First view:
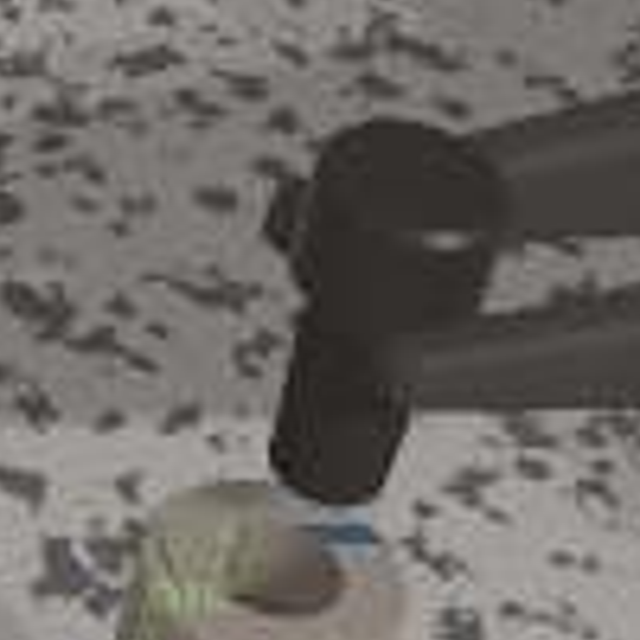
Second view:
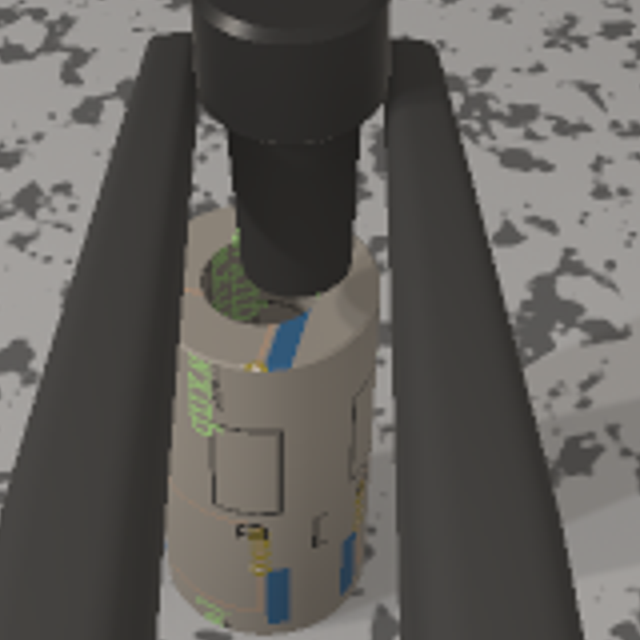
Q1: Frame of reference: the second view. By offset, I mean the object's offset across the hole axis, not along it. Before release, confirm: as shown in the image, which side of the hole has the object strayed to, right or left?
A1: Right
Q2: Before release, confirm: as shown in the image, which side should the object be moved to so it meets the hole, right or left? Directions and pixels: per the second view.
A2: Left
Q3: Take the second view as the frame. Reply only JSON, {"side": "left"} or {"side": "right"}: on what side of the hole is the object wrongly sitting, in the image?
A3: {"side": "right"}
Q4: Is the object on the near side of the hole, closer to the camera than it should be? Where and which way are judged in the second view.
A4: Yes
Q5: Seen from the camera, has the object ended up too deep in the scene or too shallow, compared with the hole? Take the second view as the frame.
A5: Too shallow
